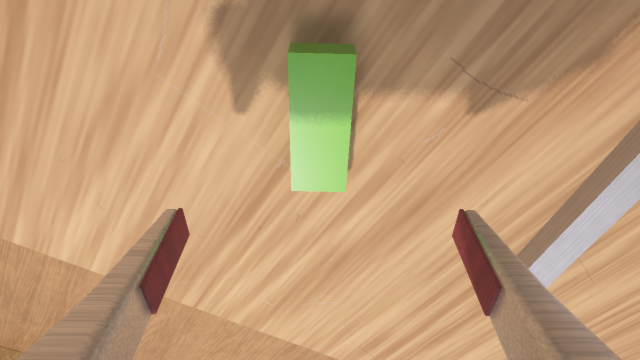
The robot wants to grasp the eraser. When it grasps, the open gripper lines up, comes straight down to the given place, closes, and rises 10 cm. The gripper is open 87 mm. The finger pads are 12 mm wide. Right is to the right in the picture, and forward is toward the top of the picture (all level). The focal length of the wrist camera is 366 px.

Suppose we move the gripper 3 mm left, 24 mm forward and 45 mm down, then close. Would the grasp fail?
No
